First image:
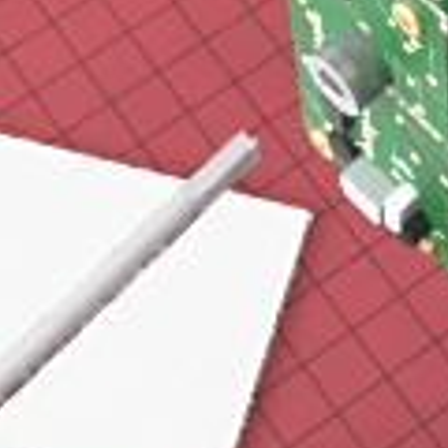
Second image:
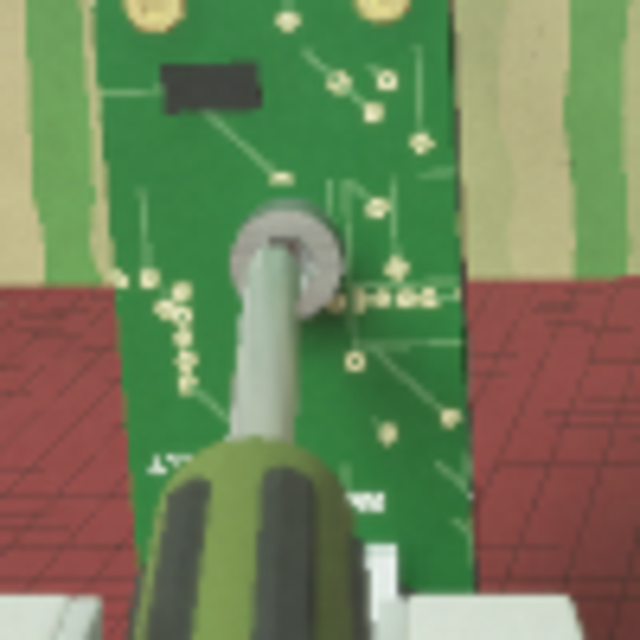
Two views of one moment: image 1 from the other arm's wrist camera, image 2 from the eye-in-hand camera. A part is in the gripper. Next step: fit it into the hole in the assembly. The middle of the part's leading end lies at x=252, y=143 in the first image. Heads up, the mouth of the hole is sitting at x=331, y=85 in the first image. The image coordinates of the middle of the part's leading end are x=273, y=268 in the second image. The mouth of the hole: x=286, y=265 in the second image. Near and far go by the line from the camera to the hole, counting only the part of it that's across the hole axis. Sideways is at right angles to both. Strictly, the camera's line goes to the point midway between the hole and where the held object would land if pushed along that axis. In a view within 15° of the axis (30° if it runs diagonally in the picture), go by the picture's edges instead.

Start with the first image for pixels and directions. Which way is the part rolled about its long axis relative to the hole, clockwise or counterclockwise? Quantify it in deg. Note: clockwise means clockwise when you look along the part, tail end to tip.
Unclear from this view: probably between 7 deg clockwise and 24 deg counterclockwise. A closer look or another angle would help.
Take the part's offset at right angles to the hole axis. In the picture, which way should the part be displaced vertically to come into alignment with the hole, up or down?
Down
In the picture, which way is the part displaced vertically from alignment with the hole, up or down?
Up
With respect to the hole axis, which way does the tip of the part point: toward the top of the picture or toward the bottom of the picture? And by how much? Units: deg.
3 deg up
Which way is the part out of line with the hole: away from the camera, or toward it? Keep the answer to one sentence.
It is out of line toward the camera.
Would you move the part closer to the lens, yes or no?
No
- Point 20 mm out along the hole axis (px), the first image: x=208, y=193
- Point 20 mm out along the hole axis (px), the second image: x=271, y=317
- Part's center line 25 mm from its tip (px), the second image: x=268, y=343
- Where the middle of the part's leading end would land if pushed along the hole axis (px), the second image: x=282, y=237
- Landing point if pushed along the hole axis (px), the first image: x=330, y=75
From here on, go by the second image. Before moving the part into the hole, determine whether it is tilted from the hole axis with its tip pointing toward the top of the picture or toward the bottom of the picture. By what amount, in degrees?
1 deg up
